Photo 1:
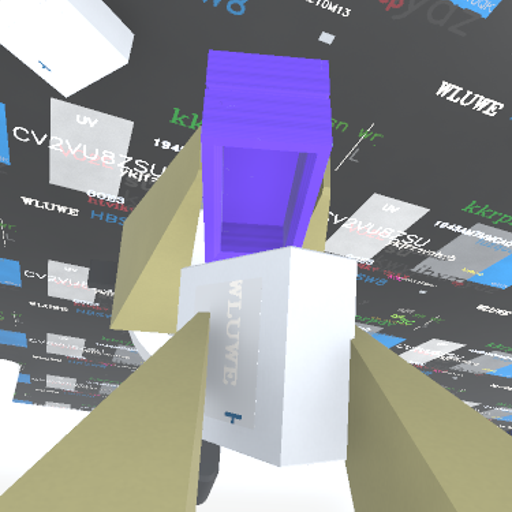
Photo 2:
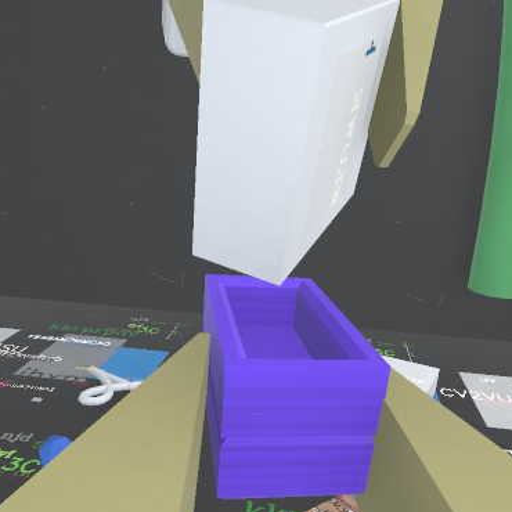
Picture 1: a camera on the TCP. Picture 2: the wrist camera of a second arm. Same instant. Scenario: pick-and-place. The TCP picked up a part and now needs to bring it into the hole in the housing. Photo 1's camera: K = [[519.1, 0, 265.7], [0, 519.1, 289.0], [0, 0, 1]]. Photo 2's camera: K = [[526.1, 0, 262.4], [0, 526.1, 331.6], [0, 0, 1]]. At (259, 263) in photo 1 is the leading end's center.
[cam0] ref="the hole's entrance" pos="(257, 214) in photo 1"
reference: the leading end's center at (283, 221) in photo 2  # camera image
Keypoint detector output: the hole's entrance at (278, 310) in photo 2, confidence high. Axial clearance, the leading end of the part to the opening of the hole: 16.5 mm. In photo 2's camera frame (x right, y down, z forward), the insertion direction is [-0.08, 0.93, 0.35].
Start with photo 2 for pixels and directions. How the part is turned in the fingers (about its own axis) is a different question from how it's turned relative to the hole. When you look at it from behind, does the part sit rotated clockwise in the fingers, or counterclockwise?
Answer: clockwise
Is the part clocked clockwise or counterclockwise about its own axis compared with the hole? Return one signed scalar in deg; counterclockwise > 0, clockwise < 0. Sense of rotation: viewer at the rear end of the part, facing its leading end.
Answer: -31.4
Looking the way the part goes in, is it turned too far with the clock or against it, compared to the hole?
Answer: With it
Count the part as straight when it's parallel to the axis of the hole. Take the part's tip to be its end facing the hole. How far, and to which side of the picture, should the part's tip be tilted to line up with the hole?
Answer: 3.7° to the right
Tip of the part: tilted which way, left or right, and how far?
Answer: 3.7° to the left
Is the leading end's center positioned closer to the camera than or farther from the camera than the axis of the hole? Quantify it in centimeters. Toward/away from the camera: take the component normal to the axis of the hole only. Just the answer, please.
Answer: 0.6 cm farther
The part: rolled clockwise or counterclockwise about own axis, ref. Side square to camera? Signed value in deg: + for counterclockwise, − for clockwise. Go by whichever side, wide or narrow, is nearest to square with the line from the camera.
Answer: -18.1
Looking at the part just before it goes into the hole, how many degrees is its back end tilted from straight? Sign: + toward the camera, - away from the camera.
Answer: +18.9°
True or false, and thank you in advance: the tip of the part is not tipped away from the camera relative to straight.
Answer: False
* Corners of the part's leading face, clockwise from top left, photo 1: (181, 267), (291, 245), (357, 258), (238, 275)
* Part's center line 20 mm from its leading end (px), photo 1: (254, 356)
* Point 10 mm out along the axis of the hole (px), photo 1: (256, 250)
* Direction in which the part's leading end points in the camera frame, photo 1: [0.05, -0.99, 0.11]
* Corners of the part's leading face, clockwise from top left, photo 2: (192, 256), (285, 175), (353, 195), (279, 287)
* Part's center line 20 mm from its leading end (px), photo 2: (300, 118)
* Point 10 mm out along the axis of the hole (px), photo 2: (283, 261)
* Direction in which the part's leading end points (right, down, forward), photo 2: [-0.12, 0.76, 0.64]
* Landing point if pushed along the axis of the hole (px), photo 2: (275, 301)
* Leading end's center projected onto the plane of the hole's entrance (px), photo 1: (261, 200)
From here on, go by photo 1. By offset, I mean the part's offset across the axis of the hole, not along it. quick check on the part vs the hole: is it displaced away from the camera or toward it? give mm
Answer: toward the camera, 6 mm
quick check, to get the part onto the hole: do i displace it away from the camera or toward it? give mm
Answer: away from the camera, 6 mm
